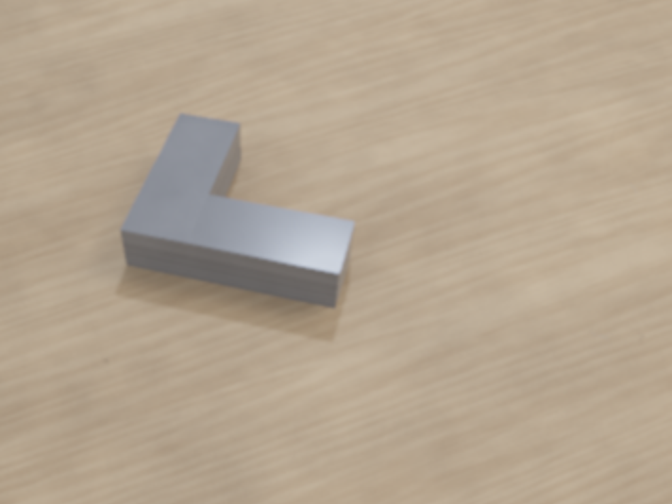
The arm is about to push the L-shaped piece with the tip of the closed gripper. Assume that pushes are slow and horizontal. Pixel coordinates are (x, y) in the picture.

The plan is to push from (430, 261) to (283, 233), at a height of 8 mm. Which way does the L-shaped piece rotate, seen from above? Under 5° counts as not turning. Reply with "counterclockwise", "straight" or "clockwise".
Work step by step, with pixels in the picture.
In the picture, it goes mostly left.
The center of mass is at (221, 217). Projected to the push's height, it's at (222, 221).
The push's line passes through the center of mass.
Pushing left, through the center of mass, slides it with almost no turn.
Answer: straight
